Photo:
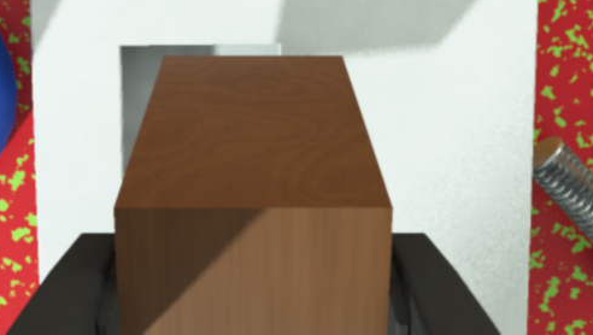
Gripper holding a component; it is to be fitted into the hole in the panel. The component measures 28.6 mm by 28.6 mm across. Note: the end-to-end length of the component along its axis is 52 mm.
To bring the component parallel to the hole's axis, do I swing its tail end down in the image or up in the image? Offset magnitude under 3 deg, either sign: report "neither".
up
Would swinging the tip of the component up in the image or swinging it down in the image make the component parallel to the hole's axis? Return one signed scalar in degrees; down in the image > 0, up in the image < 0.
10.5
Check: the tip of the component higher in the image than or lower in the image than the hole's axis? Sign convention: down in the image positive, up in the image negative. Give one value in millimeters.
-1.1
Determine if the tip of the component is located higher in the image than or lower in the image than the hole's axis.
higher
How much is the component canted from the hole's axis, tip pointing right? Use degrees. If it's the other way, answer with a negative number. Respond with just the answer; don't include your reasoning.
2.7
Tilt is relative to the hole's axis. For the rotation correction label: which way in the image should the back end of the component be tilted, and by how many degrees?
Right, 2.7°
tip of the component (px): (253, 138)
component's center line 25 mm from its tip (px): (253, 210)
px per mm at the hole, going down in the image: 5.3
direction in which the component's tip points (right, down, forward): [0.00, -0.29, 0.96]
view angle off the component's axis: 23.1 deg
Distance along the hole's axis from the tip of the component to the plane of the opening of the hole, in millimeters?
Can't tell exactly when looking along the axis: probably 9 to 26 mm. A look from the side would settle it.
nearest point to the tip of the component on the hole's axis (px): (199, 145)
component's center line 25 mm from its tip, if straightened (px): (261, 178)
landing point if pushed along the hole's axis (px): (248, 117)
